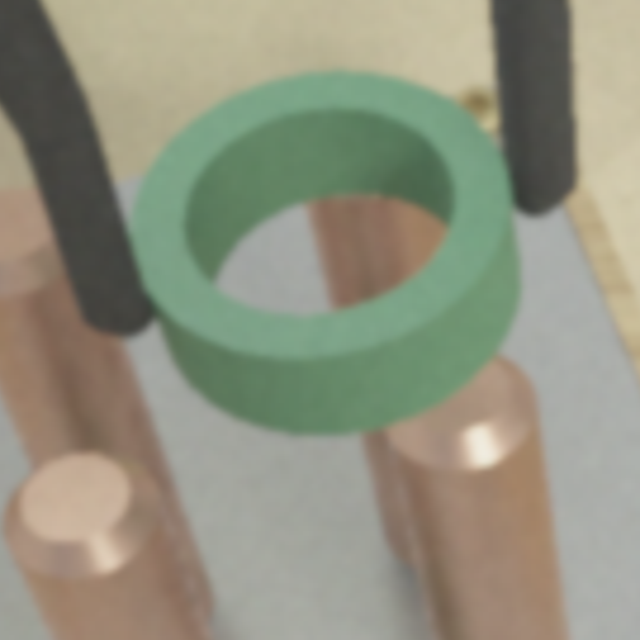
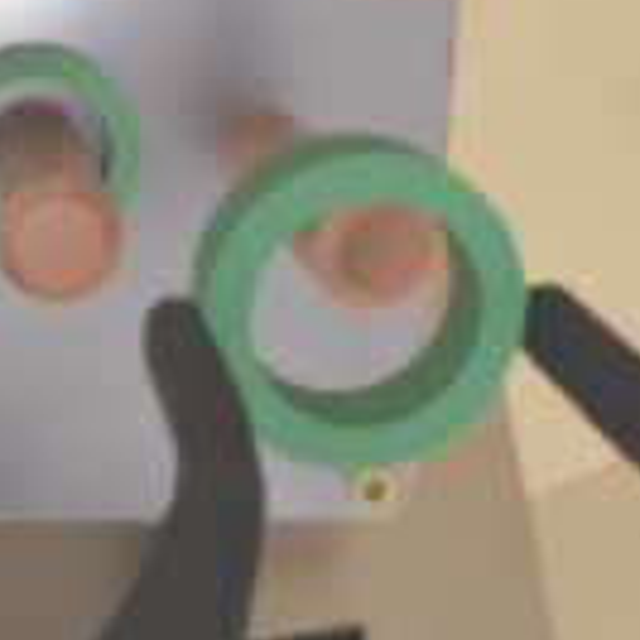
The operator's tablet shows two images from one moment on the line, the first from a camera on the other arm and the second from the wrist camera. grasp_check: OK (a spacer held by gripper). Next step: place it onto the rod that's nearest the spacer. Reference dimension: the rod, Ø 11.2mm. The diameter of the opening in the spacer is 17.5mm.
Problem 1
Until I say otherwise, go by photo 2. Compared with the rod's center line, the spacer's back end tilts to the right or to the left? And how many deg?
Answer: left, 1.3°

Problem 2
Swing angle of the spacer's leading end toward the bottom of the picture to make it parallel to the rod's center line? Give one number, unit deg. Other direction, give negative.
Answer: 1.4
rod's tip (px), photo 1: [457, 391]
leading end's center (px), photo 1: [341, 293]
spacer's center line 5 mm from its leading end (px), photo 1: [328, 242]
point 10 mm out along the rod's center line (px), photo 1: [439, 294]
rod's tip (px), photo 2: [379, 254]
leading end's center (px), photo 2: [343, 285]
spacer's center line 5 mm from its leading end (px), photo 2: [359, 304]
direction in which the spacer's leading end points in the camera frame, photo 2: [-0.04, -0.22, 0.97]
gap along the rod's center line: 12.1 mm
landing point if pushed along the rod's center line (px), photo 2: [308, 248]
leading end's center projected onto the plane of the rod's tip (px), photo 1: [369, 411]
